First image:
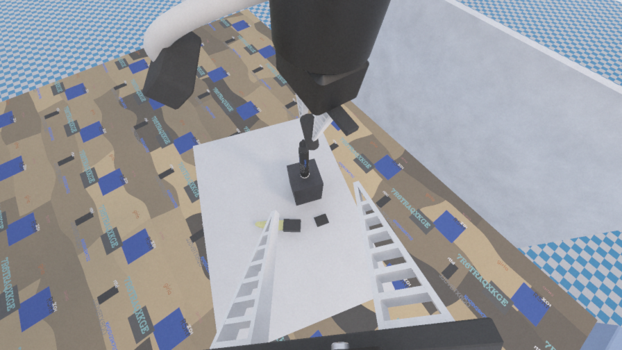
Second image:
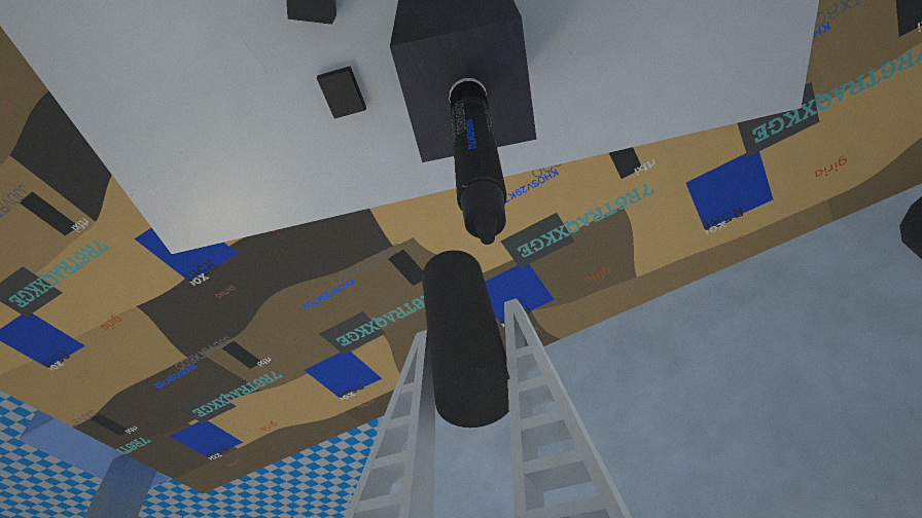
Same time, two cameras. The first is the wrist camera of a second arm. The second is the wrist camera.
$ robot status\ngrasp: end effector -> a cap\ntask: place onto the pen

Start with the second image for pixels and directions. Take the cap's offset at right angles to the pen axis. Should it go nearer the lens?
Yes

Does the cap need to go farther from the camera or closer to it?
Closer to the camera, by 10.5 mm.

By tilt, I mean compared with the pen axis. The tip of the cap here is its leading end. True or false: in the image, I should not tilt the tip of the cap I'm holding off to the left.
True

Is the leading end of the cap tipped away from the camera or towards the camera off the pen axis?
Away

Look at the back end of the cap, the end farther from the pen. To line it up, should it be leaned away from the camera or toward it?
Away

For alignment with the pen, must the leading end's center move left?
No

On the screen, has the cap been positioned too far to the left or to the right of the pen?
It has been positioned too far to the left.

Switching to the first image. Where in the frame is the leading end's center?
[312, 145]

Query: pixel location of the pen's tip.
[303, 140]

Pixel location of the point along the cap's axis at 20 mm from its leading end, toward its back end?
[310, 135]

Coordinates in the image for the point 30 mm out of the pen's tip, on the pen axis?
[302, 125]

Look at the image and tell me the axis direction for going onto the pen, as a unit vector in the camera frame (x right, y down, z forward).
[-0.01, 0.45, 0.89]

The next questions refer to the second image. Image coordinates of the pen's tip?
[487, 238]

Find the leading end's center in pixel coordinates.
[452, 275]

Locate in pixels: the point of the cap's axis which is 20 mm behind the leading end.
[460, 319]

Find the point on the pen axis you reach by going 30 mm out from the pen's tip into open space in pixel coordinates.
[498, 318]

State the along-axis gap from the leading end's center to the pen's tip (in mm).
1.4

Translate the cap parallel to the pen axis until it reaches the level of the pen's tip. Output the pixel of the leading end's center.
[451, 272]

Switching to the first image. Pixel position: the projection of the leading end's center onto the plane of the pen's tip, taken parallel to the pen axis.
[312, 145]

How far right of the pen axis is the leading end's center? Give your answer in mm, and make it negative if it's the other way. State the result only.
12.1

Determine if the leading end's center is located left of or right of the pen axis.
Right
